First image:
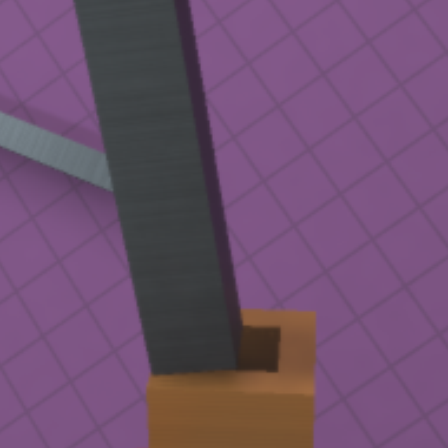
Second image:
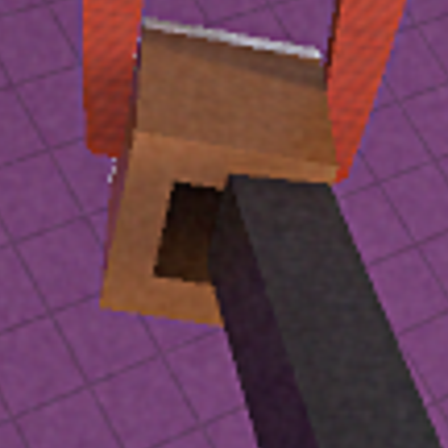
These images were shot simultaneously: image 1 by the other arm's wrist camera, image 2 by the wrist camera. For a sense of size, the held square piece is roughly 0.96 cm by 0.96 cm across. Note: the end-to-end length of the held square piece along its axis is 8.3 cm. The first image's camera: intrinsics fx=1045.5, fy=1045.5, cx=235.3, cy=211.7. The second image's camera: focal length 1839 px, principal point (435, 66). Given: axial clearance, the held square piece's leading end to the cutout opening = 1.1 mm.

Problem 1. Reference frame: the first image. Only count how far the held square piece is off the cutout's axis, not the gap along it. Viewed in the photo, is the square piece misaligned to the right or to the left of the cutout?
Left
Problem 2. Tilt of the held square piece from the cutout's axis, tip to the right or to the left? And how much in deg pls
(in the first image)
8.3 deg right
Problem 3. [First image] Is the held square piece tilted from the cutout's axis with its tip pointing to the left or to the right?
Right
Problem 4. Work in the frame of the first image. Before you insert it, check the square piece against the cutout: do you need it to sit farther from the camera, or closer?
Farther
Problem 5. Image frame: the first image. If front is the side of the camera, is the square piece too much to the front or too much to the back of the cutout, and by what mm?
Too much to the front, 2.6 mm.
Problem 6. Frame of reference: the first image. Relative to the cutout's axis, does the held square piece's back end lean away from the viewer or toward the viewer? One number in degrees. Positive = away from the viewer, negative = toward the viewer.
0.8
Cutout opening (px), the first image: (236, 347)
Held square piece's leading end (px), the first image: (199, 350)
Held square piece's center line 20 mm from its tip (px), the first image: (169, 191)
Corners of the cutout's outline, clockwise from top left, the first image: (197, 324), (281, 327), (277, 372), (188, 368)
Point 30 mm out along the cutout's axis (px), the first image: (235, 104)
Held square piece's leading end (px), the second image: (267, 223)
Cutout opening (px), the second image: (217, 237)
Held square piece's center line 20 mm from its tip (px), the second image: (310, 344)
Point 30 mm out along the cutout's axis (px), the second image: (221, 425)
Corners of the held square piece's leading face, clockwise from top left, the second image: (227, 171), (329, 182), (306, 272), (205, 263)
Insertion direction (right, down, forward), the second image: [-0.12, -0.40, 0.91]
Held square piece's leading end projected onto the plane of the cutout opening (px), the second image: (267, 217)
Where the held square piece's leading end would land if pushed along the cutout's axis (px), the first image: (199, 359)
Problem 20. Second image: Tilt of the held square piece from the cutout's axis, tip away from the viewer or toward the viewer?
Toward
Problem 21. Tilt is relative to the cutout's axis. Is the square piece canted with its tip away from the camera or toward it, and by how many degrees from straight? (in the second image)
Tip toward the camera, 2.1°
